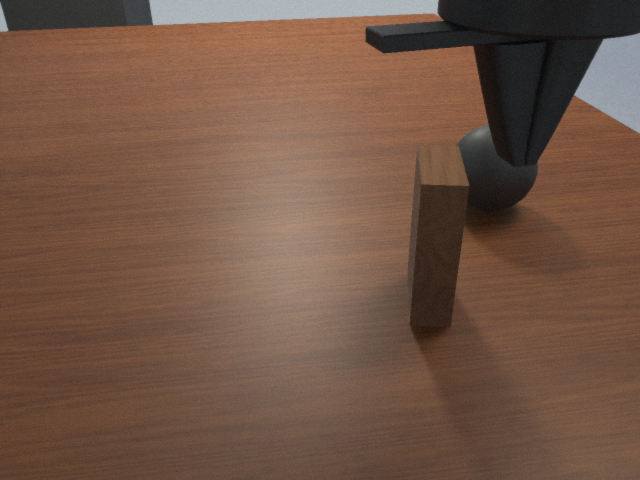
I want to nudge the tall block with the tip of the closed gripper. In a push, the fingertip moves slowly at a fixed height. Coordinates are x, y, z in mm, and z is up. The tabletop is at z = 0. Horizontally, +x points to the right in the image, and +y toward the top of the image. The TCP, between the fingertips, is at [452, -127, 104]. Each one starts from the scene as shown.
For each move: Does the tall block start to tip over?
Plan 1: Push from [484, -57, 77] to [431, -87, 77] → Yes
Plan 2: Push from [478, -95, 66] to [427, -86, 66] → Yes
